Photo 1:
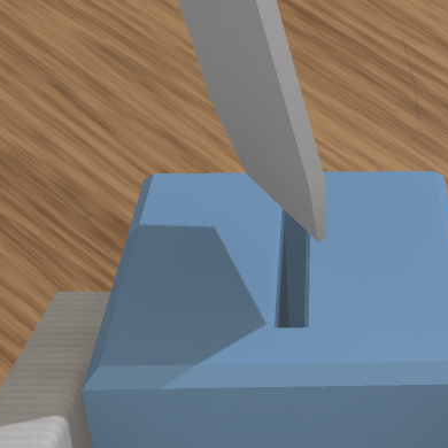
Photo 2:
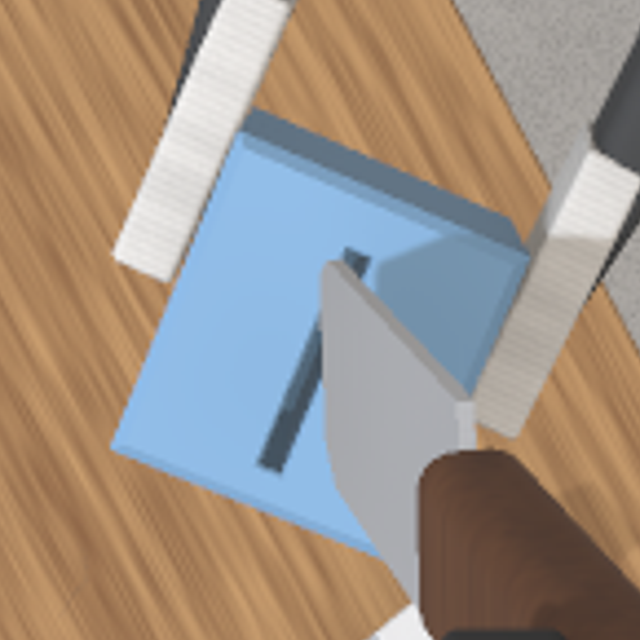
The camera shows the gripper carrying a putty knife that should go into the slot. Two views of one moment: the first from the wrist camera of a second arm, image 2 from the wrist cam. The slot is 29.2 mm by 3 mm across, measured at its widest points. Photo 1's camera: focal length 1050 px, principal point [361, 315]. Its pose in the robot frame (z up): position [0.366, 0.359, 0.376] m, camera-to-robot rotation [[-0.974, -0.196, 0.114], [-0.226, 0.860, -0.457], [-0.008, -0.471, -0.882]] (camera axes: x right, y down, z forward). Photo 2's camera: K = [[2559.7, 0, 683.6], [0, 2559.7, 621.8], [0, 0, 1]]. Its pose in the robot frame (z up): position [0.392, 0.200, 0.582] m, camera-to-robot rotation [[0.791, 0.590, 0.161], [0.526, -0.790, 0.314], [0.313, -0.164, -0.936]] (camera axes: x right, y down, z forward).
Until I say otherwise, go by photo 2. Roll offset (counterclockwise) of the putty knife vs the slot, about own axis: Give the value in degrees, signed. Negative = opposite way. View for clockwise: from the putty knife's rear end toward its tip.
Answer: 25
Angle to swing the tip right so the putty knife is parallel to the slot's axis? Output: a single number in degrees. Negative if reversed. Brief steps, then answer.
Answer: Tip at [325, 359]
50 mm back along its center line: [418, 476]
If it were straight, that would be at [318, 435]
The difference has a component of 98.5 px right
At about 9.76 px/mm, that's 98.5 / 9.76 = 10.1 mm
Its rear end leans asin(10.1 / 50) = 12° that way, so its tip points left
Answer: 12
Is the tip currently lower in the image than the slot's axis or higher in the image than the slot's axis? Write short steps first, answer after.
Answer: Tip at [325, 359], slot at [314, 362]
Gap along the axis ≈ 7.0 mm
Pushed straight in, it lands at [326, 350]
Its miss has a component of 12.4 px up in the image
Scale that way ≈ 8.02 px/mm
Offset = 12.4 / 8.02 = 1.5 mm
Answer: higher
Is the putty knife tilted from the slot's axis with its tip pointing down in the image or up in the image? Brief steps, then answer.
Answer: Tip at [325, 359]
50 mm back along its center line: [418, 476]
If it were straight, that would be at [318, 435]
The difference has a component of 45.5 px down in the image
At about 9.53 px/mm, that's 45.5 / 9.53 = 4.8 mm
Its rear end leans asin(4.8 / 50) = 6° that way, so its tip points up in the image
Answer: up
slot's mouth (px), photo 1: [292, 249]
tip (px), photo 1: [283, 203]
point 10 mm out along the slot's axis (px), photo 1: [289, 169]
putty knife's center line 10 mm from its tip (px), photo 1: [257, 119]
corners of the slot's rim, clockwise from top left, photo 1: [282, 187], [307, 187], [303, 324], [273, 325]
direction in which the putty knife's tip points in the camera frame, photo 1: [0.22, 0.80, 0.56]
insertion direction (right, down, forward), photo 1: [0.00, 0.82, 0.58]
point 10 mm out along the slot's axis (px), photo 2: [313, 376]
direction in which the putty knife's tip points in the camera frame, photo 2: [-0.32, -0.34, 0.89]
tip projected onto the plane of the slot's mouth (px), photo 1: [285, 259]
